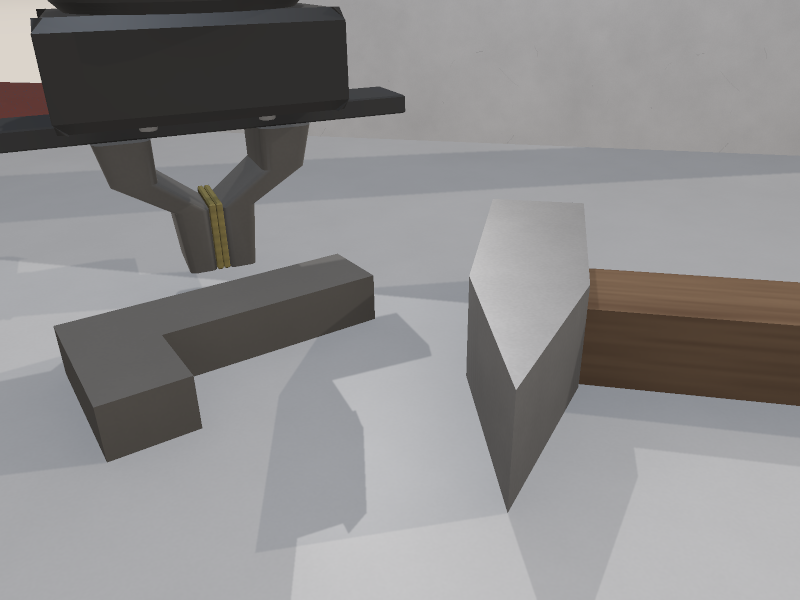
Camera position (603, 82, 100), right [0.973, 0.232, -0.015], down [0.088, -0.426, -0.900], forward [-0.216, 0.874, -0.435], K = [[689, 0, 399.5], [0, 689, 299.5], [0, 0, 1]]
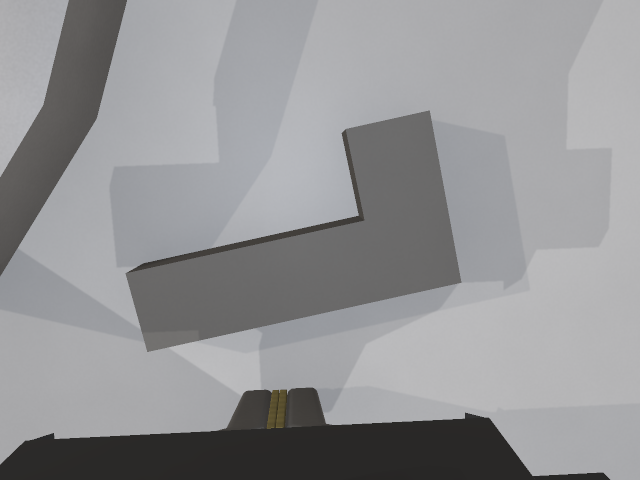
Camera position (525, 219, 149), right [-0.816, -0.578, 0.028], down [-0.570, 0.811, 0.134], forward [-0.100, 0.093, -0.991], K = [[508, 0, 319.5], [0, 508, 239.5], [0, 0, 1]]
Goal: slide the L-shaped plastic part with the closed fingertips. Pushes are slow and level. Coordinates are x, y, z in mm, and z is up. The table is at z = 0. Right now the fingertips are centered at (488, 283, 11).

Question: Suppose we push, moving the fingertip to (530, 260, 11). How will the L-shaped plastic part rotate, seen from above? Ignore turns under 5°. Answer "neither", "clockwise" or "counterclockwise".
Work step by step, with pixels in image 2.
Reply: The push goes from (281, 427) to (205, 283).
In image 2, it goes mostly up.
The center of mass is at (316, 249).
The push's line passes left of the center of mass.
Pushing up, left of the center of mass, turns it clockwise.
Answer: clockwise

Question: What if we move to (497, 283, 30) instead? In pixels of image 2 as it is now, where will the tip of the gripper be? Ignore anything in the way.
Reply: (247, 446)

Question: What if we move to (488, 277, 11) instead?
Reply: (295, 409)
